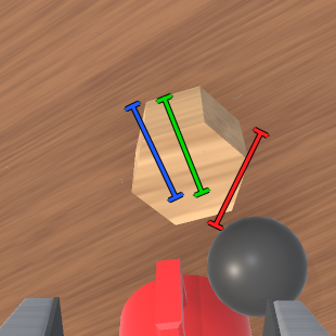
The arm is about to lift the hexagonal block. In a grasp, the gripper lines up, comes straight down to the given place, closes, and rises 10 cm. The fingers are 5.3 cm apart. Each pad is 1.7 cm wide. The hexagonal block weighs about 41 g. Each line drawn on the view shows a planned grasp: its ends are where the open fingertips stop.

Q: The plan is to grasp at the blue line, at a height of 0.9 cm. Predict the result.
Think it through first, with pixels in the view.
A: Open fingertips: [132, 106] and [175, 197]
Way in: clear.
The fingers overlap it by 3.0 cm from their tips.
Width at the pads: 4.5 cm
Once gripped, the pads press on it head-on.
Weight: about 41 g
Center of mass: [187, 154], 1.7 cm horizontally from the middle of where it's gripped
The pads can hold that.
Answer: It's held firmly, and lifts cleanly.
